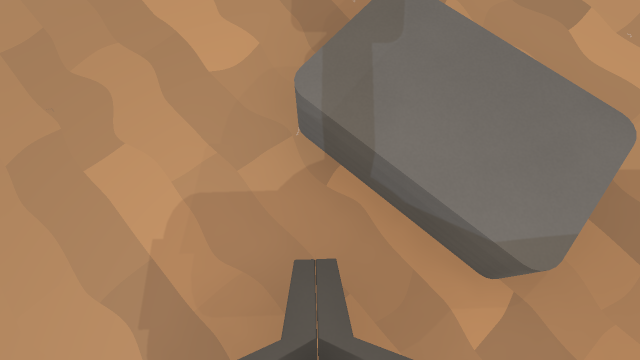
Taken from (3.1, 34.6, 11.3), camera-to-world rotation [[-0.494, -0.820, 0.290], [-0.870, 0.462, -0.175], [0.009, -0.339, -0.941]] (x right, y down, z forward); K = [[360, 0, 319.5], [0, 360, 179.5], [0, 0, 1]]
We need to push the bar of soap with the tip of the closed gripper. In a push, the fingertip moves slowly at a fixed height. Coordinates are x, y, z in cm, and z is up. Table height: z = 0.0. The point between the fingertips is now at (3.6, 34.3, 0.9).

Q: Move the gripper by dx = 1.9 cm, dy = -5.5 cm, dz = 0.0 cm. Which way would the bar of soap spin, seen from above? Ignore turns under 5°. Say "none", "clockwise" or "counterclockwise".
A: none
